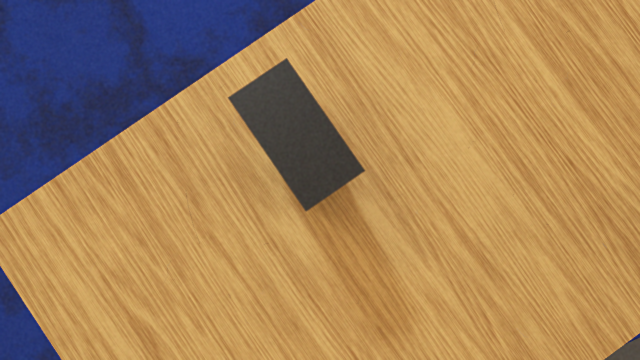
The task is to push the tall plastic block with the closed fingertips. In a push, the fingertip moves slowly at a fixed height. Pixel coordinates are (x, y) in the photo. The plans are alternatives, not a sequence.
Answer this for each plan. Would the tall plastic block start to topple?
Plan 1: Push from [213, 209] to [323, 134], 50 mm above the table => Yes.
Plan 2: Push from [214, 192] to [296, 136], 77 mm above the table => Yes.
